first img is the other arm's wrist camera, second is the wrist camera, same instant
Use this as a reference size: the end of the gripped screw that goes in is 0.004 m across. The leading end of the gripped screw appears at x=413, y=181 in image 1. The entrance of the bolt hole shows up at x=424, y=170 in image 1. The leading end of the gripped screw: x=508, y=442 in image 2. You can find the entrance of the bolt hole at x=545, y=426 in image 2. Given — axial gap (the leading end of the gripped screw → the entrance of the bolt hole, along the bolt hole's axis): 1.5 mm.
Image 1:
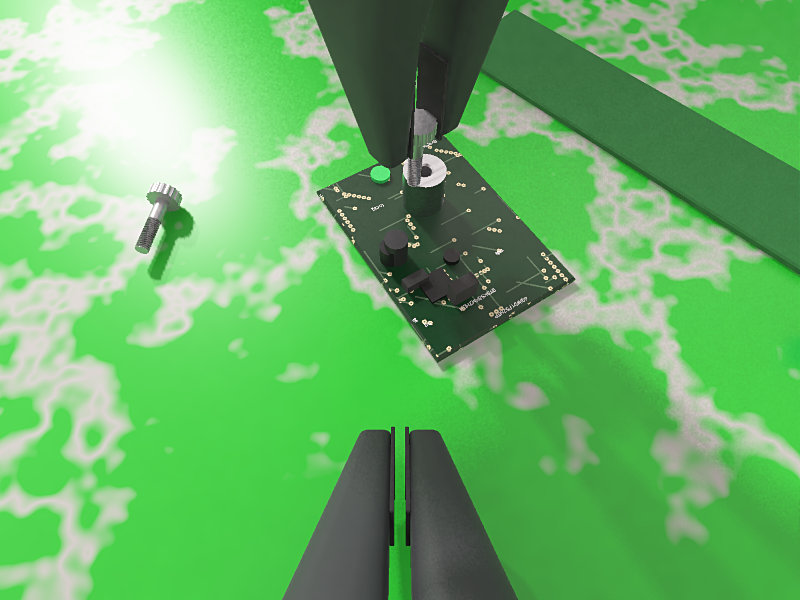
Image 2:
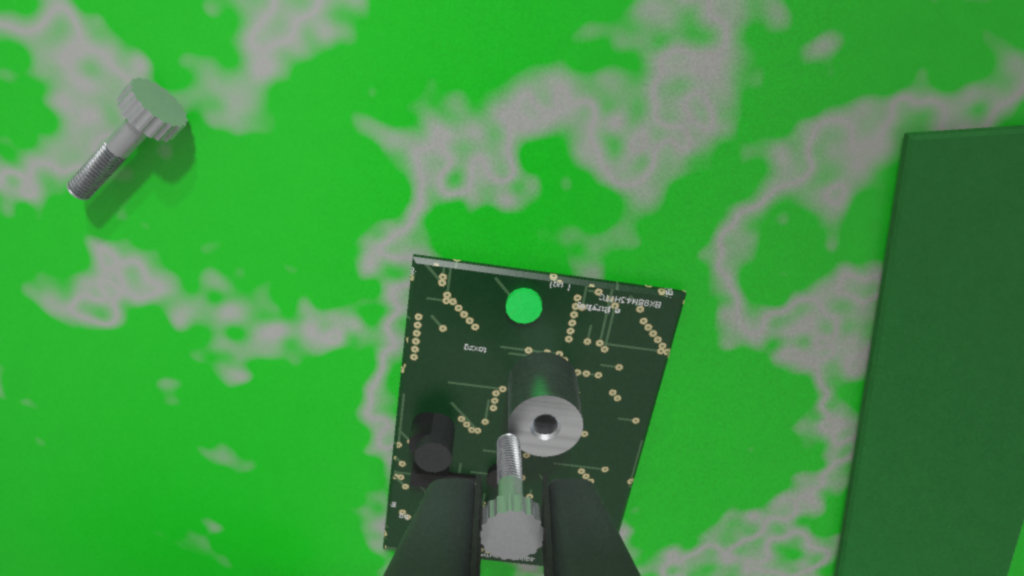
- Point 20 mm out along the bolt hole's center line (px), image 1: x=428, y=115
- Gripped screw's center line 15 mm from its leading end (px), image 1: x=416, y=141
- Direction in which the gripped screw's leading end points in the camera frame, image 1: [-0.03, 0.50, 0.86]
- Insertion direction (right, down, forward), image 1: [-0.01, 0.49, 0.87]
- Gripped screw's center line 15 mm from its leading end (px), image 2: x=511, y=504
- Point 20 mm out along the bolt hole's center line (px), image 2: x=550, y=510
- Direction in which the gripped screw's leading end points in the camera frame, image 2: [-0.03, -0.46, 0.89]
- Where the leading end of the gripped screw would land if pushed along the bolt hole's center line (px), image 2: x=508, y=436
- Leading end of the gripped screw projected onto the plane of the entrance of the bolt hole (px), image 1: x=413, y=185
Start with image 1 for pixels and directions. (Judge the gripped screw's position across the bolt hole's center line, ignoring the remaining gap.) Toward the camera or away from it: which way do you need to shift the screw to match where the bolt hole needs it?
Away
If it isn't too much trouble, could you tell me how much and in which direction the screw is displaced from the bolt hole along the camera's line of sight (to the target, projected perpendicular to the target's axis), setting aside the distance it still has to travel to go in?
5.8 mm toward the camera
